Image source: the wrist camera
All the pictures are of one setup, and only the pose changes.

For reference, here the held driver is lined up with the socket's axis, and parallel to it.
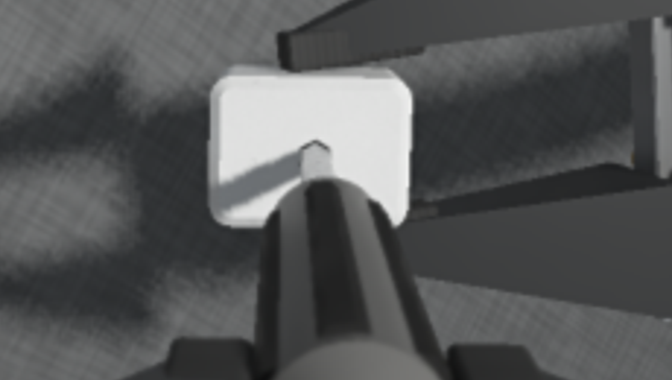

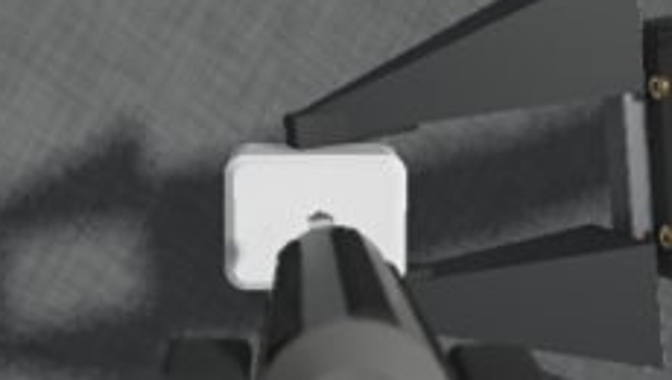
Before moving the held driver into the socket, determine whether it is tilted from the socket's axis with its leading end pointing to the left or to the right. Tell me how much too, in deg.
0°

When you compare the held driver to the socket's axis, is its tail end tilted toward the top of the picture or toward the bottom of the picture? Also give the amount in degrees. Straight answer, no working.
Up, 4°

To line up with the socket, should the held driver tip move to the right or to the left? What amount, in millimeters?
Right, 0.1 mm
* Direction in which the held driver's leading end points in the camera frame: [0.05, -0.08, 1.00]

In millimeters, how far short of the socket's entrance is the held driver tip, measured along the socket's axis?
Hard to tell from nearly end-on: probably 20 to 47 mm. A look from the side would help.

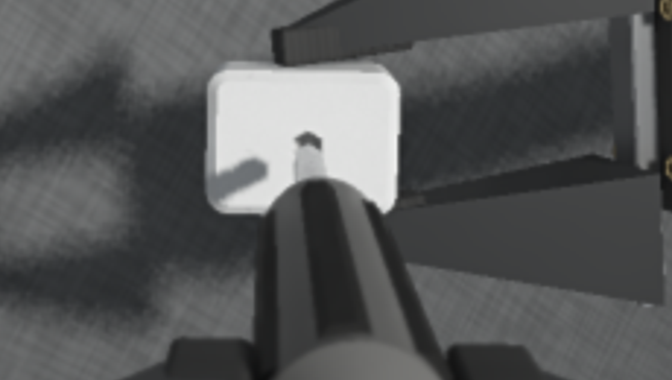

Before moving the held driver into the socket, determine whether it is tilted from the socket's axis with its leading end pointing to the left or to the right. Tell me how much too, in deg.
Left, 1°

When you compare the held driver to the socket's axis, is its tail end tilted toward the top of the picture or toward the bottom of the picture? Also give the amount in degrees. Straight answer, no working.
0°

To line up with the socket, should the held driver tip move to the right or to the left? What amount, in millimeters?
Right, 0.1 mm
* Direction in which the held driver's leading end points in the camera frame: [0.02, -0.20, 0.98]

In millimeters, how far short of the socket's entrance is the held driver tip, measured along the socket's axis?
Hard to tell from nearly end-on: probably 7 to 33 mm. A look from the side would help.

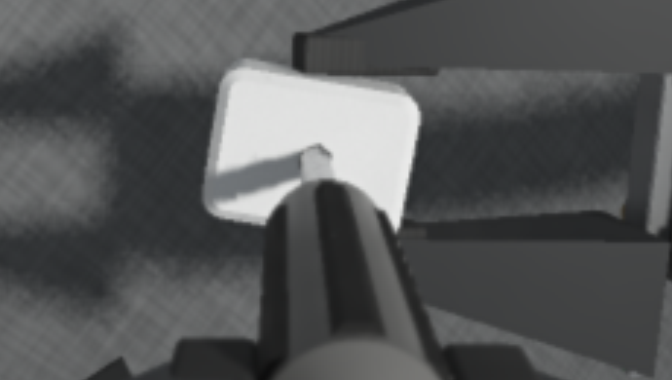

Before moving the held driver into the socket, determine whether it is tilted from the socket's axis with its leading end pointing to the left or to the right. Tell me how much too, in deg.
0°

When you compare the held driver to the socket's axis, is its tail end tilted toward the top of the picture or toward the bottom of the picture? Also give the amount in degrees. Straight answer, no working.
0°

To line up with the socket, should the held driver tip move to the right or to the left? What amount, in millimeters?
0.0 mm
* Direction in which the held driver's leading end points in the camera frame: [0.03, -0.19, 0.98]

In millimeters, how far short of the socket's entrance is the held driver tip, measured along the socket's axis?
Hard to tell from nearly end-on: probably 0 to 19 mm. A look from the side would help.

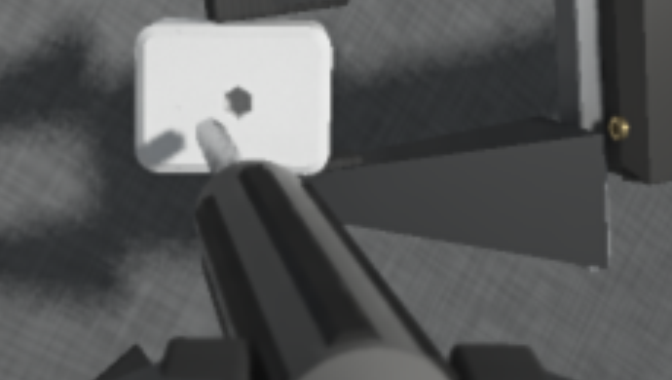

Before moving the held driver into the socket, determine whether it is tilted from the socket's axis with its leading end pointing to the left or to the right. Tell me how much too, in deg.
Left, 9°

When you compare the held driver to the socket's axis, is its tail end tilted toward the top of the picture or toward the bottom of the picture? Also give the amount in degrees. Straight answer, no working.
Down, 2°

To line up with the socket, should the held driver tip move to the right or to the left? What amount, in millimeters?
Right, 4.5 mm
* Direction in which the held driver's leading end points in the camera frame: [-0.12, -0.24, 0.96]

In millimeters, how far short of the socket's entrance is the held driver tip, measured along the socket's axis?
Hard to tell from nearly end-on: probably 5 to 30 mm. A look from the side would help.

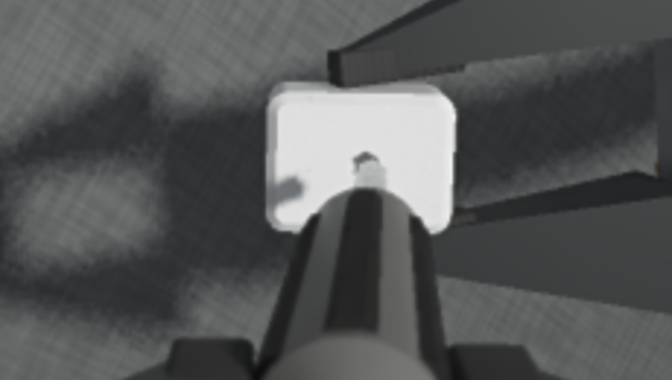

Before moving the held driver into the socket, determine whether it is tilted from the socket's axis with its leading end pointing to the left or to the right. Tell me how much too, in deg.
Right, 5°

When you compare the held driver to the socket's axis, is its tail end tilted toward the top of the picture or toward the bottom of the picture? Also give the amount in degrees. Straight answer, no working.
Up, 1°

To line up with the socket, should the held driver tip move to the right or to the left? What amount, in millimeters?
Right, 0.1 mm
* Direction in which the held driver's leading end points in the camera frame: [0.11, -0.17, 0.98]

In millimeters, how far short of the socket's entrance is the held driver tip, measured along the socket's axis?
Hard to tell from nearly end-on: probably 13 to 39 mm. A look from the side would help.

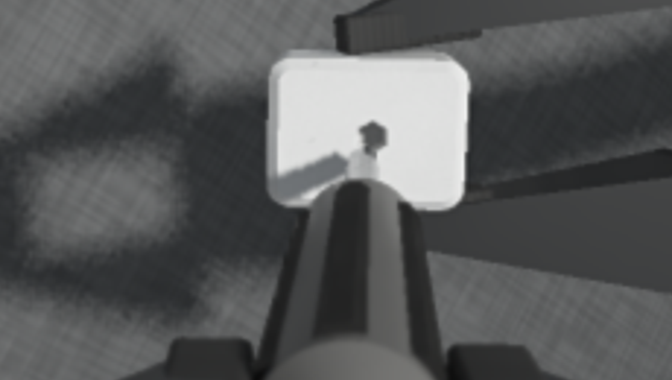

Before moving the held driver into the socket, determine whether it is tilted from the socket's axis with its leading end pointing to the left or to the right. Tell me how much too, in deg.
Right, 2°

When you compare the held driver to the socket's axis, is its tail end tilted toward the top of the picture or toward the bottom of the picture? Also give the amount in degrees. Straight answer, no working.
0°

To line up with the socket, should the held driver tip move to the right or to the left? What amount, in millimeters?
Right, 1.7 mm
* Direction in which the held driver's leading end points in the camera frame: [0.10, -0.19, 0.98]

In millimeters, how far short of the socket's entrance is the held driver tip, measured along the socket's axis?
Hard to tell from nearly end-on: probably 0 to 25 mm. A look from the side would help.

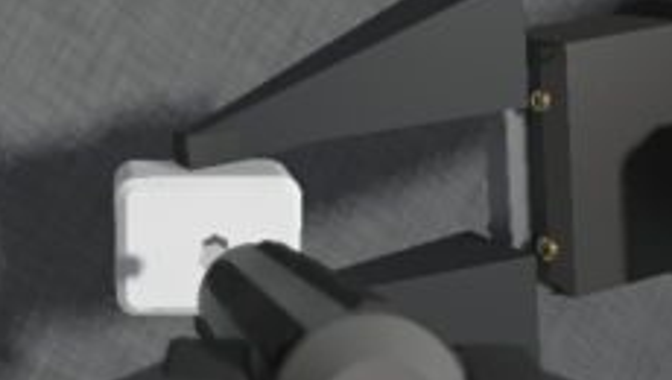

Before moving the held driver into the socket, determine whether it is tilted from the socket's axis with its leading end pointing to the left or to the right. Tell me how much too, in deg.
0°

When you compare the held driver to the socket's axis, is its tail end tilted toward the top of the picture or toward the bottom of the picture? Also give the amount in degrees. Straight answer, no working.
Up, 9°

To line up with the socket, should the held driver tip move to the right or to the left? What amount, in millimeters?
Right, 2.2 mm
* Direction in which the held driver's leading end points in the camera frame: [-0.12, -0.05, 0.99]

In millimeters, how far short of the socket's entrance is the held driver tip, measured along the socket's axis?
Hard to tell from nearly end-on: probably 14 to 40 mm. A look from the side would help.
